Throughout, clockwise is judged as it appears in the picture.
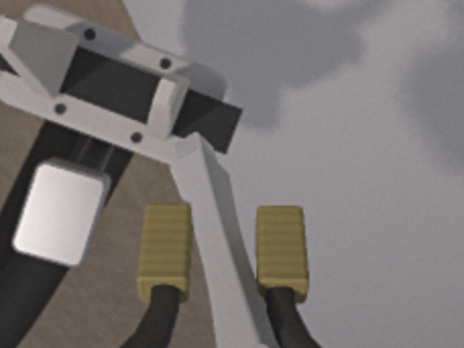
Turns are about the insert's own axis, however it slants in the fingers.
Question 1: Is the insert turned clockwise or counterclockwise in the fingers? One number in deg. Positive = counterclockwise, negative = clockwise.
30
